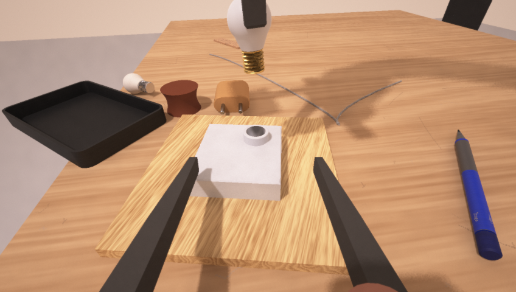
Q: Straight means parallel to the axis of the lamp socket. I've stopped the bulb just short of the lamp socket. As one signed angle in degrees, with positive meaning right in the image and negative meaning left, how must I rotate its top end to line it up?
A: 4°
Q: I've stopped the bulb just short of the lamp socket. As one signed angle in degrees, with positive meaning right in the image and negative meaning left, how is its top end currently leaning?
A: -4°
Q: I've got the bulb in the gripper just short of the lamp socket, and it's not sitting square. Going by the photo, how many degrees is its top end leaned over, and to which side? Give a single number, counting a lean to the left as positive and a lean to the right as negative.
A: 4°
